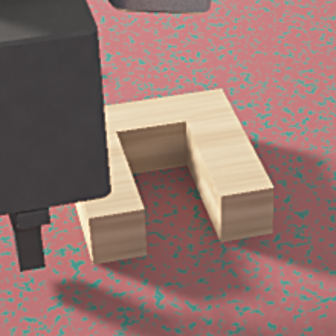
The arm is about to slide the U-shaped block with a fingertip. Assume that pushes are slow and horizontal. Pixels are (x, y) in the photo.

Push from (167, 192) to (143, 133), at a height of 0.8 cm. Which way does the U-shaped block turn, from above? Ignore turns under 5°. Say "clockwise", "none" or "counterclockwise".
none
